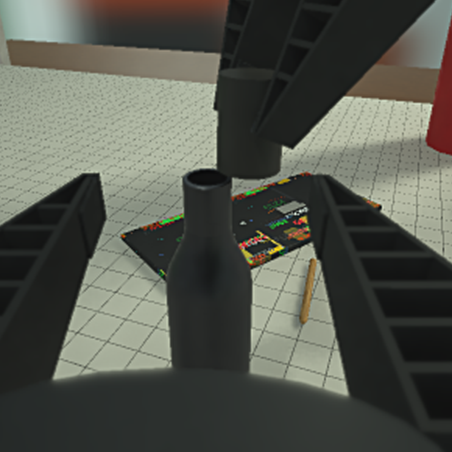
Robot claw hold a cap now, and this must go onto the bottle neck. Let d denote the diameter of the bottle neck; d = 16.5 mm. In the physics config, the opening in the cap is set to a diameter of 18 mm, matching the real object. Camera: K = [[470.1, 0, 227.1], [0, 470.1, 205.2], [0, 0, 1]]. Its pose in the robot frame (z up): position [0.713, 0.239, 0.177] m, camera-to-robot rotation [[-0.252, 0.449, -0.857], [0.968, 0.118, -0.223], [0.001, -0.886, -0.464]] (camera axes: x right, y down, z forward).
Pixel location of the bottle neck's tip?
(207, 177)

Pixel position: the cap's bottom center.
(248, 168)

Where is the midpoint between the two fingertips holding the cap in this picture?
(250, 128)

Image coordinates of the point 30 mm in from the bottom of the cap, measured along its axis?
(253, 75)

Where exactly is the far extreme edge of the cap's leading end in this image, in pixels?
(247, 157)

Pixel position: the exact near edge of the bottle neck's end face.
(206, 188)

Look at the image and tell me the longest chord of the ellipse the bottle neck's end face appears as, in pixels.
49 px

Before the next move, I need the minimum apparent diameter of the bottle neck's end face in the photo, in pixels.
20 px

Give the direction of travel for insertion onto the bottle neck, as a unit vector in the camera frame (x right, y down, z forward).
[0.00, 0.89, 0.46]

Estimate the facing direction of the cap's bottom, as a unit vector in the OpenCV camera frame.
[-0.03, 0.91, 0.42]

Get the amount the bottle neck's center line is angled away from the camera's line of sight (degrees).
65.8 deg

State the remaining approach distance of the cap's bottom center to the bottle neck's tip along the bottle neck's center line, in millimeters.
2.6 mm

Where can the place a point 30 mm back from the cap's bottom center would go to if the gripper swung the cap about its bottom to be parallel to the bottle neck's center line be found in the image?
(250, 76)

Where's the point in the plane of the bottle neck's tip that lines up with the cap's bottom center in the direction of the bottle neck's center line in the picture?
(248, 175)

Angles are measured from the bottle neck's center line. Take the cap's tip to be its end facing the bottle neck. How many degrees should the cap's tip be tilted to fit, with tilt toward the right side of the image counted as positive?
1.7°

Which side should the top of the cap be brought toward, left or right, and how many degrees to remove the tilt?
Left, 1.7°

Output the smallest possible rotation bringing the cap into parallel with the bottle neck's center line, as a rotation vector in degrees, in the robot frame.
[1, 3, 0]

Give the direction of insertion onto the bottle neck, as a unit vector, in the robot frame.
[0.00, 0.00, -1.00]

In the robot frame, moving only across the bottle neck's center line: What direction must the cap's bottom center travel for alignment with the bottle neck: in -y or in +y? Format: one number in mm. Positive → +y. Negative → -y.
-12.8

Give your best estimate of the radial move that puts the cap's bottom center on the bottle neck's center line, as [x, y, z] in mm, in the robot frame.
[5.0, -12.8, 0.0]

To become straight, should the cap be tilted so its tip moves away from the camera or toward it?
It should be tilted so its tip moves away from the camera.

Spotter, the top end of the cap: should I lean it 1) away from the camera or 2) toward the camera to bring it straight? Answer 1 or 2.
2

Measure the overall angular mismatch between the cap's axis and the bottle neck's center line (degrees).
3.1 deg
